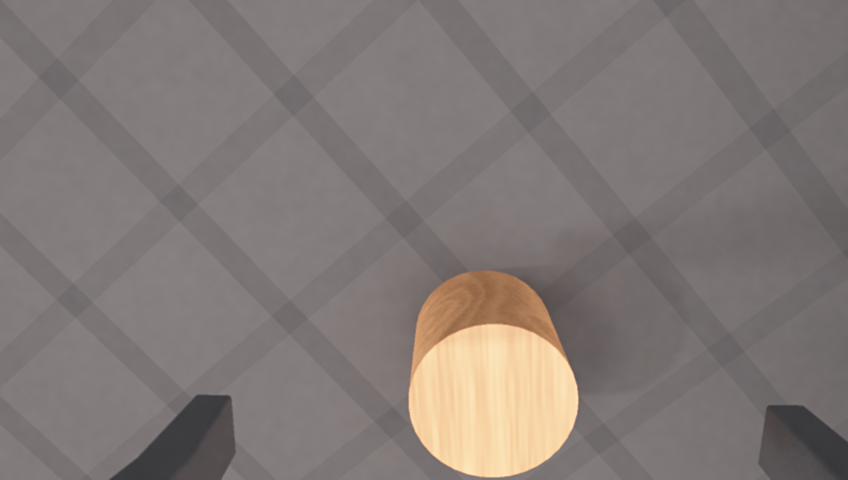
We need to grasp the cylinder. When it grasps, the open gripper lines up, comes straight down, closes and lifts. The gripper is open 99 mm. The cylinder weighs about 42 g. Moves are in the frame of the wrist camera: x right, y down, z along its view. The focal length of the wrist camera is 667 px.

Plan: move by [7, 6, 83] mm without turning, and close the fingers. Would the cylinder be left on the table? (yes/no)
no
